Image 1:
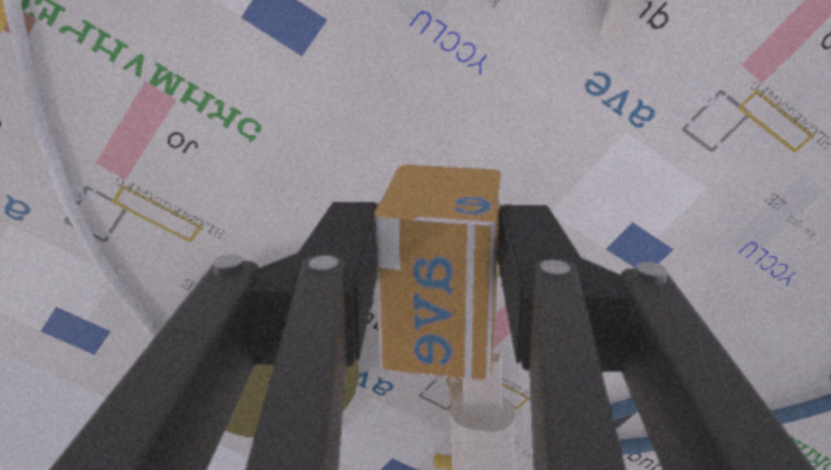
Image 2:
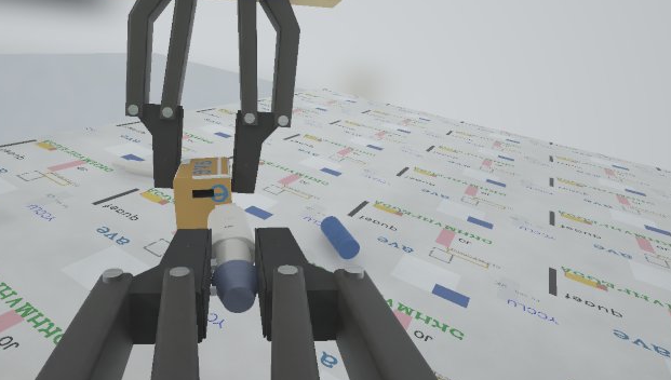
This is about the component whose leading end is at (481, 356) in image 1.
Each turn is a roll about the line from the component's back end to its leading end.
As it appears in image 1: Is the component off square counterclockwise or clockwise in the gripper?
clockwise
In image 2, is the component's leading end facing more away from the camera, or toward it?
away
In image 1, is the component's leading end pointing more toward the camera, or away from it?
toward
